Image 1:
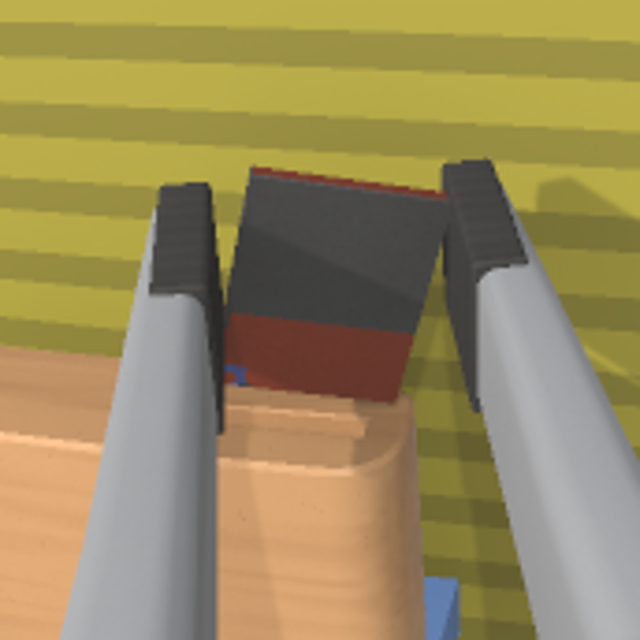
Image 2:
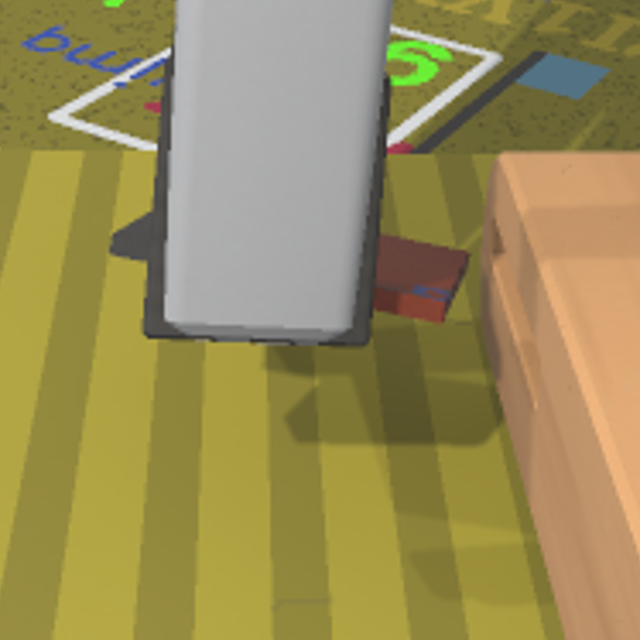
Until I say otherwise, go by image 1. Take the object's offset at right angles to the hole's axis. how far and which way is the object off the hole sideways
5.1 mm right
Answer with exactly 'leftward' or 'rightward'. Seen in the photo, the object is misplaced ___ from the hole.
rightward
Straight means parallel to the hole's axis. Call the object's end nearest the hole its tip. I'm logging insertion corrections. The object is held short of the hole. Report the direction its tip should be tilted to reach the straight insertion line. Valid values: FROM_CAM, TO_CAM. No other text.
TO_CAM
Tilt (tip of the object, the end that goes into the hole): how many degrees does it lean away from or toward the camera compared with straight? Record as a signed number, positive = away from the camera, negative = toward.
10°
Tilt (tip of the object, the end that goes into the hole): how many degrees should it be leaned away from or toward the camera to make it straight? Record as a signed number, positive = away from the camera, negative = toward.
-10°
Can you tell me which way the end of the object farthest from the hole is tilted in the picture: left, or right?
Right
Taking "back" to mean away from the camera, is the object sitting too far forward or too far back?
too far forward
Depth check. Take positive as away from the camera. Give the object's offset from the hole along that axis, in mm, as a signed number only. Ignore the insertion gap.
-0.9
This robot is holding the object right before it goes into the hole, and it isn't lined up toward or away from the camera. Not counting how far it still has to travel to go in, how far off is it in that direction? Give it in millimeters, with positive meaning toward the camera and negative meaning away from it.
+0.9 mm
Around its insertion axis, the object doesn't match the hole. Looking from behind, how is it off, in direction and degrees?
Counter-clockwise by 18°
